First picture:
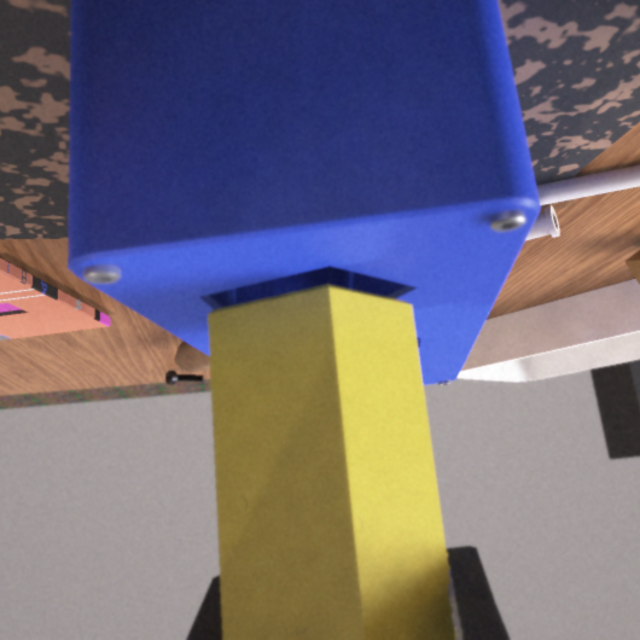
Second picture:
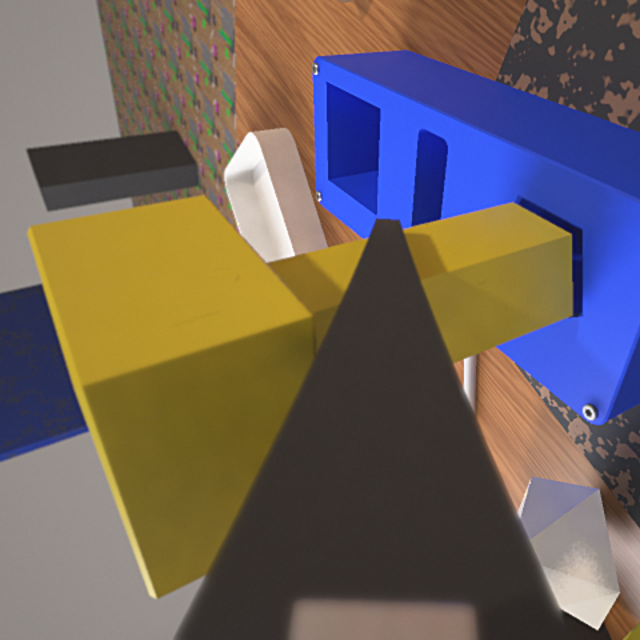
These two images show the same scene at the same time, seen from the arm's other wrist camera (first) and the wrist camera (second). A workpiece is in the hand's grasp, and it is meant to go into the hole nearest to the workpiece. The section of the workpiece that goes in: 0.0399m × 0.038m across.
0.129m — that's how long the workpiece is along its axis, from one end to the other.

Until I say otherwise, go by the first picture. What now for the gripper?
It's lined up and straight, so slide it straight in.
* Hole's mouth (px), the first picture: [307, 302]
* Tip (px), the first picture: [307, 313]
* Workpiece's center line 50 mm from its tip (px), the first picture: [332, 582]
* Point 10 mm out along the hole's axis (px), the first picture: [312, 350]
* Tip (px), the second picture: [531, 266]
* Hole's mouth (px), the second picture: [536, 264]
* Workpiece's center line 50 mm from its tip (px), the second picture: [400, 309]
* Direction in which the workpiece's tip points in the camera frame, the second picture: [0.83, -0.28, 0.48]
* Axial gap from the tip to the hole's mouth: 3 mm
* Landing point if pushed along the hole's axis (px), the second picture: [537, 264]
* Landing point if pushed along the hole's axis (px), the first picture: [306, 301]
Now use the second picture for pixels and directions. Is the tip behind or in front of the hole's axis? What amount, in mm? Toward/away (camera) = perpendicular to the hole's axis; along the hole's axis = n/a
0 mm
